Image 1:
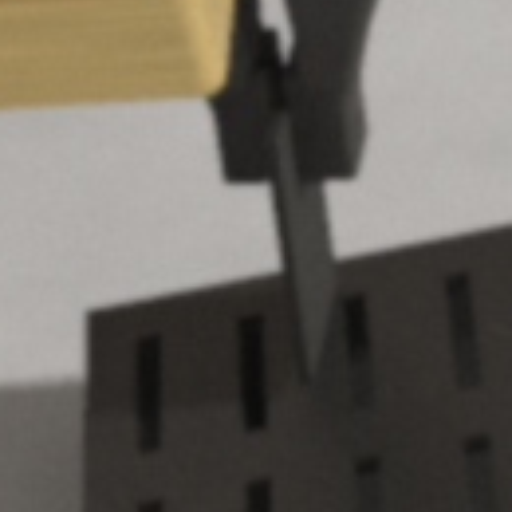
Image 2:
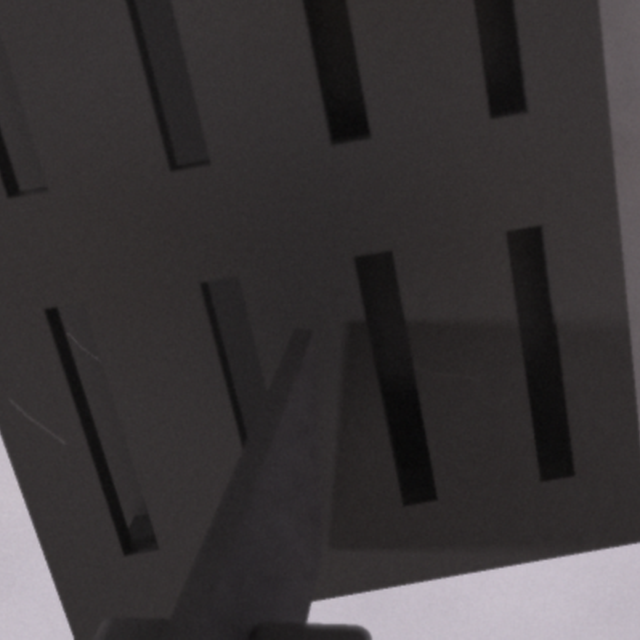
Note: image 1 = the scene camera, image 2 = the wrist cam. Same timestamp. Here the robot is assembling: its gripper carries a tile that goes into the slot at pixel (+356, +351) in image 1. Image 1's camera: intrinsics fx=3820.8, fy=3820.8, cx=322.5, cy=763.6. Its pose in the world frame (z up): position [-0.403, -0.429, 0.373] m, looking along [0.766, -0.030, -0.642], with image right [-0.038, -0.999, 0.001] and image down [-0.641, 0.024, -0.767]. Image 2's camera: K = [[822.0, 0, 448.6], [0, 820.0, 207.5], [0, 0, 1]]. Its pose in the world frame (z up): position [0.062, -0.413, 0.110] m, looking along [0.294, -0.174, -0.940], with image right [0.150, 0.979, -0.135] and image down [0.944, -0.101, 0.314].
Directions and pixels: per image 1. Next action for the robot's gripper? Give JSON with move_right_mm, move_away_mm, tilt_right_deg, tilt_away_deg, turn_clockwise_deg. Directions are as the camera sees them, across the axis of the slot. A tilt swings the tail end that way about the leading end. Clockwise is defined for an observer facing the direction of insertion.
{"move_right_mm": 5.3, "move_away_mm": -5.9, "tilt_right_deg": -6, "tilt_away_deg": 0, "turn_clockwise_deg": -10}
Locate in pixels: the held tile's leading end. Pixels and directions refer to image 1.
(318,331)
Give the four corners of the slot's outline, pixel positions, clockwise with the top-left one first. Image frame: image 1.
(339,296), (365,291), (375,407), (348,413)
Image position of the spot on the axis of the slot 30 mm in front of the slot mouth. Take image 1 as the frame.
(317,194)
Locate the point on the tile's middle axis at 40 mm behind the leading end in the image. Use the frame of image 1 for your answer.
(287,114)
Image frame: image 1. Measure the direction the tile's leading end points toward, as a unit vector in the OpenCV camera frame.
[0.12, 0.77, 0.63]
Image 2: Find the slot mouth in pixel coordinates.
(252,410)
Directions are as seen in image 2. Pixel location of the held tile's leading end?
(309,448)
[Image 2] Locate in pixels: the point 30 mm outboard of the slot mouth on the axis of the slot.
(195,600)
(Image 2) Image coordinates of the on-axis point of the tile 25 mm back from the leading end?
(258,616)
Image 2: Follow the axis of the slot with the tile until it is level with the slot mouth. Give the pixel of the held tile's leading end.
(310,440)
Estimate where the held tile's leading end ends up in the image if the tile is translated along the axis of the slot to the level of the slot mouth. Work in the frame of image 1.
(320,339)
